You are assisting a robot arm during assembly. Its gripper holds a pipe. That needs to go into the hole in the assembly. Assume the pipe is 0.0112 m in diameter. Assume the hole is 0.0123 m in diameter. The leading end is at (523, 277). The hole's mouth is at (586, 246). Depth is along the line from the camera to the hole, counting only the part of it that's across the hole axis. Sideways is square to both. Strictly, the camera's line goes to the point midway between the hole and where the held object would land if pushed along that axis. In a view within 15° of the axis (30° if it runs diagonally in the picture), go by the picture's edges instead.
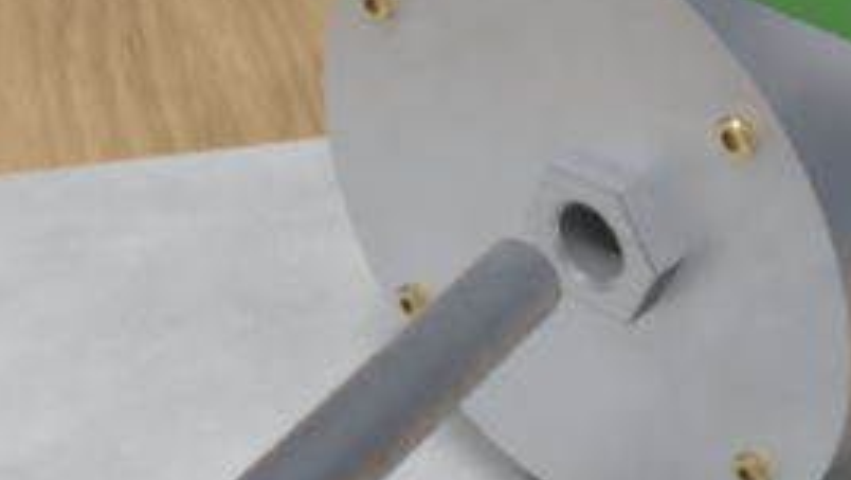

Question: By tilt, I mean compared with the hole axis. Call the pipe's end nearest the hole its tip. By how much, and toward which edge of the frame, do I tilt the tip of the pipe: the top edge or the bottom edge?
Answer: 7° toward the bottom edge
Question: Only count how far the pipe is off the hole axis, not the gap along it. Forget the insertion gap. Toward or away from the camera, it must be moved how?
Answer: Away from the camera
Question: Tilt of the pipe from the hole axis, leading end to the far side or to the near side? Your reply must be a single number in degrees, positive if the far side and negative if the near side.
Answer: +8
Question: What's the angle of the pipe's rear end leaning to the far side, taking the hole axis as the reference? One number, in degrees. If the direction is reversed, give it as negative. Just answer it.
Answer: -8
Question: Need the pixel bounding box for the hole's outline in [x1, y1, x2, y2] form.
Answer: [554, 206, 620, 286]
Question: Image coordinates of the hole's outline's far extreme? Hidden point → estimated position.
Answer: (565, 261)
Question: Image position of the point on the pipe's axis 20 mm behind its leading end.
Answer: (431, 365)
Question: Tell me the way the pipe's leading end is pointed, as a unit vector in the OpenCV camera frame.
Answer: [0.50, -0.35, 0.79]
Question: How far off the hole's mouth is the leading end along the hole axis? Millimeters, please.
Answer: 22.7 mm
